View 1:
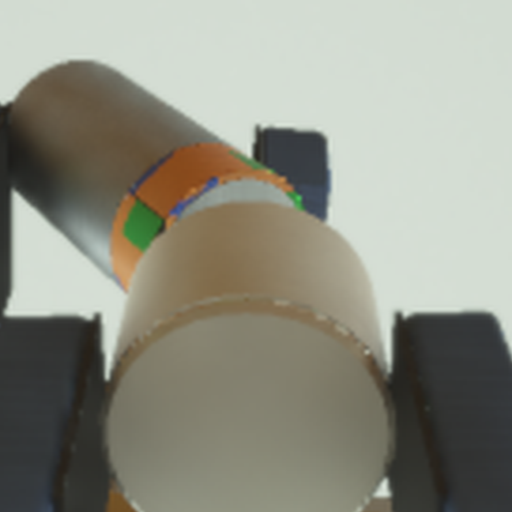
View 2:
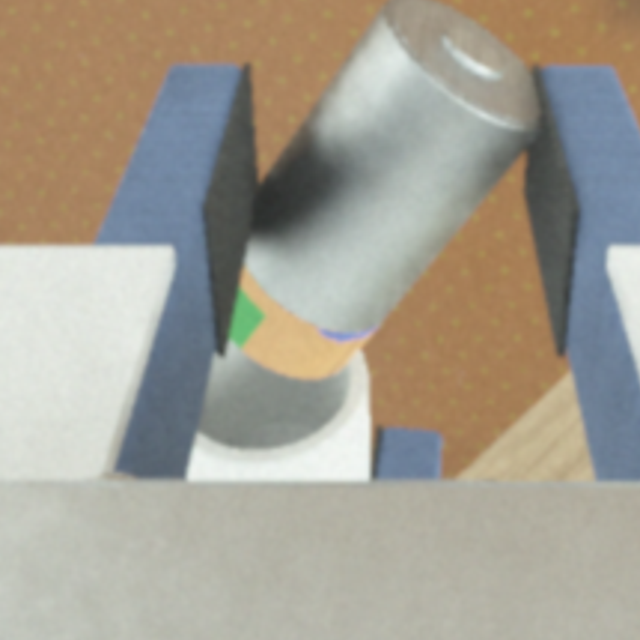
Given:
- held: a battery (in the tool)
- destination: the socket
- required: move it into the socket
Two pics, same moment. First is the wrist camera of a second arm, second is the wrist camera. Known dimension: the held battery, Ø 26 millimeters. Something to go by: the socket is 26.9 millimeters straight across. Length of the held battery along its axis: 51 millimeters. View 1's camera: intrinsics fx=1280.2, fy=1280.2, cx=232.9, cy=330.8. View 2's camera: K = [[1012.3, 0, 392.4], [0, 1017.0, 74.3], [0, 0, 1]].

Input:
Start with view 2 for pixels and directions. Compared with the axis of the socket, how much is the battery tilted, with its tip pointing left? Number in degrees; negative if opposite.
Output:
32.5

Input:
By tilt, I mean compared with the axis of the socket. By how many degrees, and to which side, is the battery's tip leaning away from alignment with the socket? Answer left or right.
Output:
32.5 degrees, left

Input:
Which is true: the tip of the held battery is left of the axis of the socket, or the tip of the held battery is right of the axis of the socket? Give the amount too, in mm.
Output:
Right, 3.1 mm

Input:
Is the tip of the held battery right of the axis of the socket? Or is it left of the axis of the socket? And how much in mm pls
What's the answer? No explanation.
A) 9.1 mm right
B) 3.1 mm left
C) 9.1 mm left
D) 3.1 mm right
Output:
D

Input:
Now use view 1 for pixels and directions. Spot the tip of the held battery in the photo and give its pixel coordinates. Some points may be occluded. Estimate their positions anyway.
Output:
(230, 260)

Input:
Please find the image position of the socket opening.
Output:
(250, 316)

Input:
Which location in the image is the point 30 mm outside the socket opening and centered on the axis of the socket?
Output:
(253, 224)

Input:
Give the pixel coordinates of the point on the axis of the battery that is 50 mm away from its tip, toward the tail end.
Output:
(72, 136)

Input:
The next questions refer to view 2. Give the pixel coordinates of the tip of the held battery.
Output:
(279, 306)

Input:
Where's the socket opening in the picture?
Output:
(265, 379)

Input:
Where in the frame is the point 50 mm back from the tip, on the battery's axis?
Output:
(470, 57)

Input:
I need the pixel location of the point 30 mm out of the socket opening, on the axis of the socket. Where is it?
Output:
(251, 226)

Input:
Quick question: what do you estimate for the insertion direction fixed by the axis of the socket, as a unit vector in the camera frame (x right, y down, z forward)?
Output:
[0.01, 0.87, 0.50]

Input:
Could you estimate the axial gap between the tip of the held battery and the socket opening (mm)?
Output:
14.1 mm

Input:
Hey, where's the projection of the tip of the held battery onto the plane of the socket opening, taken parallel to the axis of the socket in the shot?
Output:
(285, 374)

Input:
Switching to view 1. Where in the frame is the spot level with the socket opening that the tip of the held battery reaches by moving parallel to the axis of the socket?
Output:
(228, 306)

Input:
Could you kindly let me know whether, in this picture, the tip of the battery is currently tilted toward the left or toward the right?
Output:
The tip is tilted toward the right.

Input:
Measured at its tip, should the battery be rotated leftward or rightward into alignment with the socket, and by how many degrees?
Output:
Leftward, 32.8°
